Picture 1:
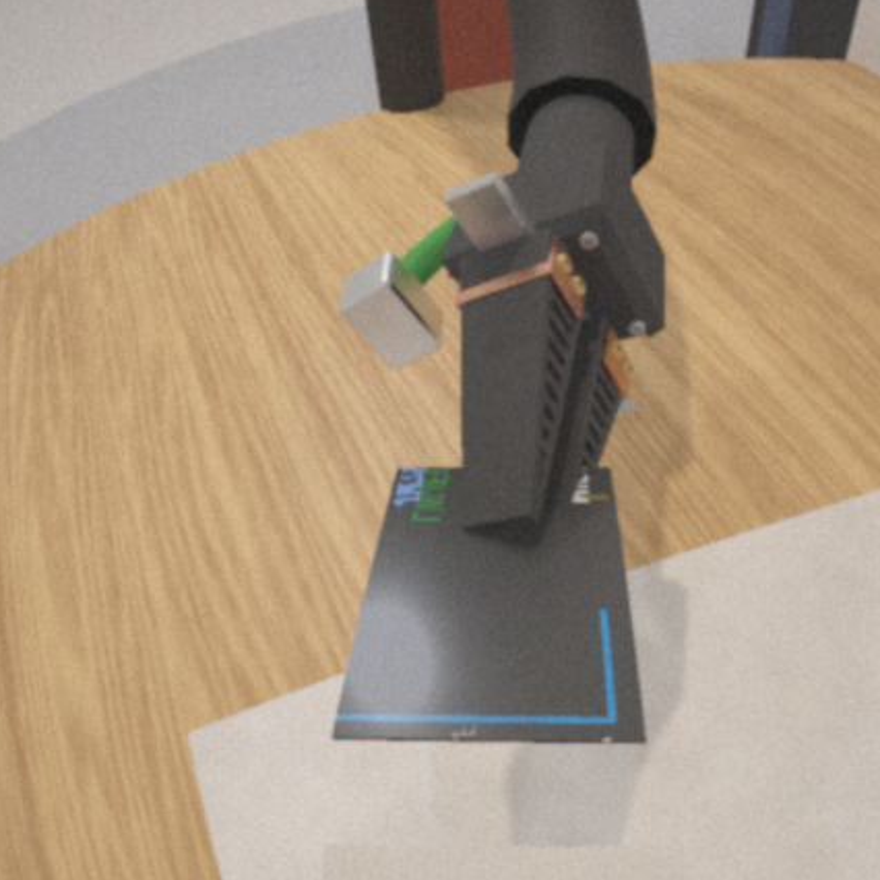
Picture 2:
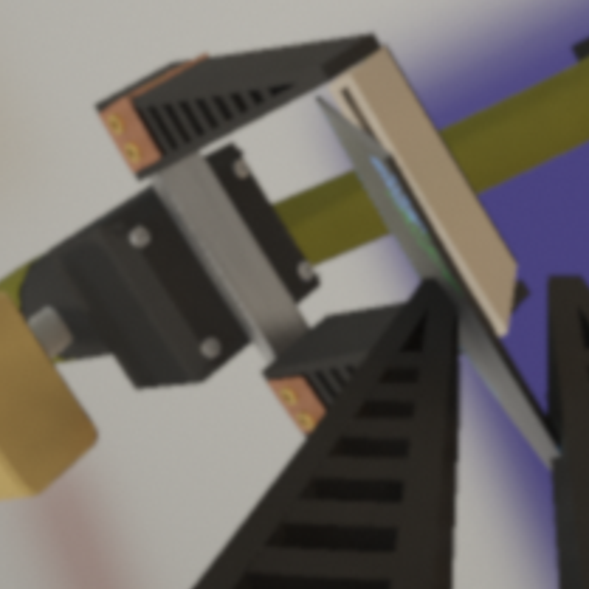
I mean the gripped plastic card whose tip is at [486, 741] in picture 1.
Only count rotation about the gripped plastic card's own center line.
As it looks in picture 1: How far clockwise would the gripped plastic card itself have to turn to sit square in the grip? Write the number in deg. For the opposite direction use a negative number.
-28.4
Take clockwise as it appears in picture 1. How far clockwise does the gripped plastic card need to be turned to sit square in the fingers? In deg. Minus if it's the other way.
-28.4
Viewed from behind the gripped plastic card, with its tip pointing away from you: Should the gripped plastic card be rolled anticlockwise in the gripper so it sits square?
No
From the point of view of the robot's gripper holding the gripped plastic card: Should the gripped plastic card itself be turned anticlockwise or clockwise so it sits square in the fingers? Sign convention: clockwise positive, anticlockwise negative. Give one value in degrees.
28.4
